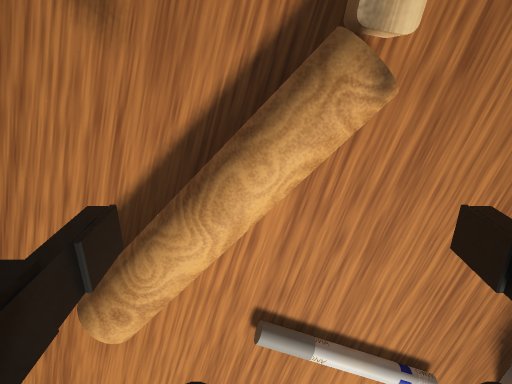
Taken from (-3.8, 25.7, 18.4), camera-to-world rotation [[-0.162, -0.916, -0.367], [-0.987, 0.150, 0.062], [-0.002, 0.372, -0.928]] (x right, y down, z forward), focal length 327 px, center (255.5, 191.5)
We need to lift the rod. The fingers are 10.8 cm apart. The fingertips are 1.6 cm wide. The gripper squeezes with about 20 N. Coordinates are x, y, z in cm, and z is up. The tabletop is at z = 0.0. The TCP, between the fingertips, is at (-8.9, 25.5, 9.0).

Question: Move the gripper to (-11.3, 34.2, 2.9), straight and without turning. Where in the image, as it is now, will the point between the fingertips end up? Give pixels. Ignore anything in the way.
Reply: (122, 236)

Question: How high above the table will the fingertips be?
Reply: 2.9 cm

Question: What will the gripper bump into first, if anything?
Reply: The rod

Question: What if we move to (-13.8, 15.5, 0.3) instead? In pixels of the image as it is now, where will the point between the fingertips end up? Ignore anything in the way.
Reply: (448, 207)

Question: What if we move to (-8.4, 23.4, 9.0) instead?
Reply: (350, 203)

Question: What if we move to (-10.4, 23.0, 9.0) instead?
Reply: (366, 255)

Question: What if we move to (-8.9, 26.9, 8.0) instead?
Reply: (246, 220)
